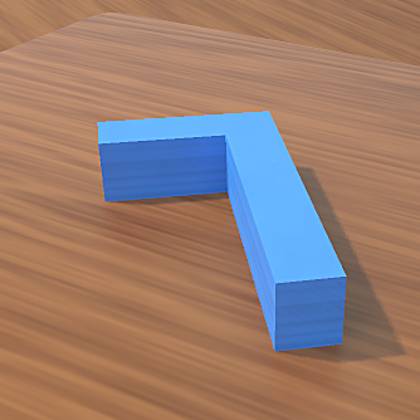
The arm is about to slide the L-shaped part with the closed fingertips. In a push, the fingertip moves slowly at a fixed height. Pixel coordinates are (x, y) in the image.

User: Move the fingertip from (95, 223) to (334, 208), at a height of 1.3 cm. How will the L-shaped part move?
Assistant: It slides, and turns counterclockwise by about 30° (seen from above).
